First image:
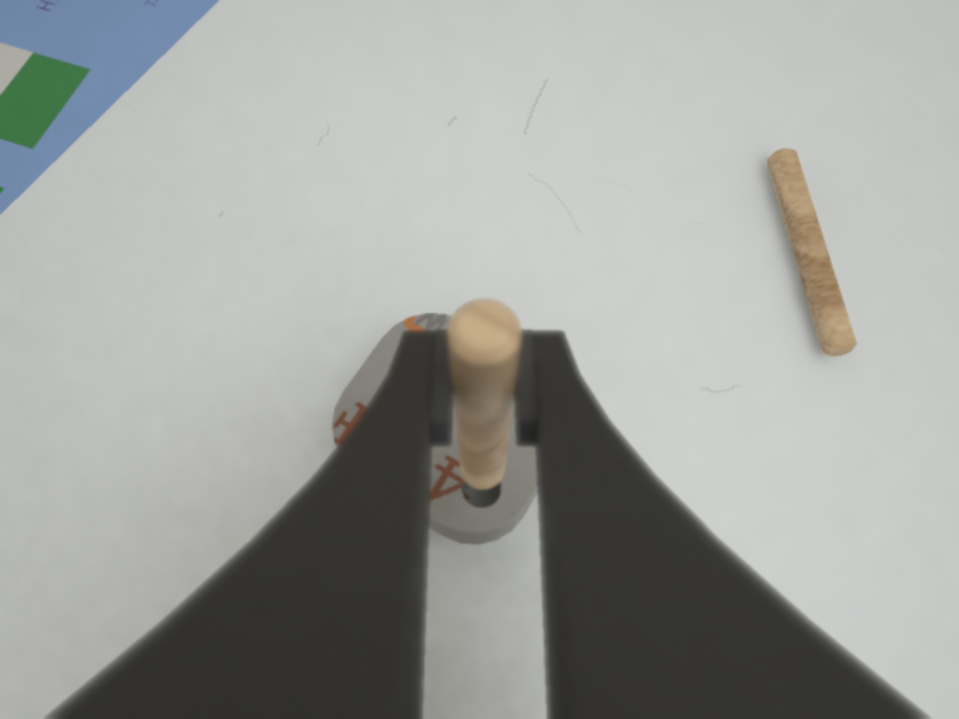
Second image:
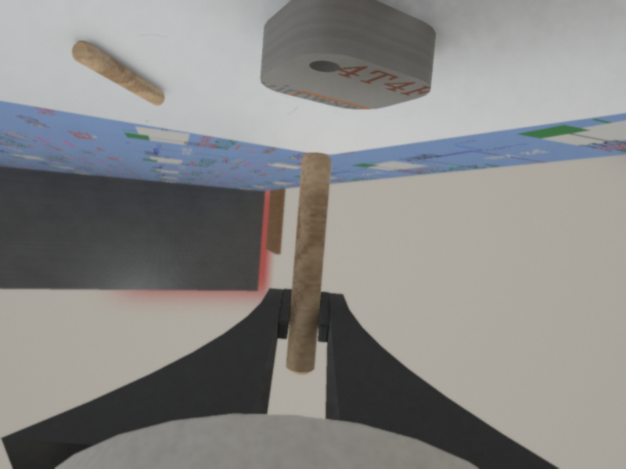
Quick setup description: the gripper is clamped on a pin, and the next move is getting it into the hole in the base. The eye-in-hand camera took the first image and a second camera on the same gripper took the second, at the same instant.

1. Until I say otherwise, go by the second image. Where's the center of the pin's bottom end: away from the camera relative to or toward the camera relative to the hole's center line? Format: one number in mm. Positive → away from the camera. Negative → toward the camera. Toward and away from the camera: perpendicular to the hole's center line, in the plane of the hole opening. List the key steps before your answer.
The second image: tip at (317, 154), hole at (324, 66)
The first image: tip at (482, 469), hole at (481, 488)
Let g be the gap along the axis, d the offset away from the second image's camera, and s the offset to the right in the second image
s ≈ -0.1 mm
In the second image it looks 20.0 mm out along the axis: 0.94 g + 0.33 d = 20.0
In the first image it looks 3.1 mm out along the axis: 0.23 g + 0.97 d - 0.01 s = 3.1
Solving: g = 22.0 mm, d = -2.0 mm
So: -2.0
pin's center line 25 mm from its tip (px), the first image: (483, 421)
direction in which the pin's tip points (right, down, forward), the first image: [0.00, 0.39, 0.92]
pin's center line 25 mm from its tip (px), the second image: (309, 254)
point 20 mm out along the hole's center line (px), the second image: (318, 147)
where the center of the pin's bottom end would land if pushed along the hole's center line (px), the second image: (324, 63)
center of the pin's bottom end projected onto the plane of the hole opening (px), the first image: (482, 498)
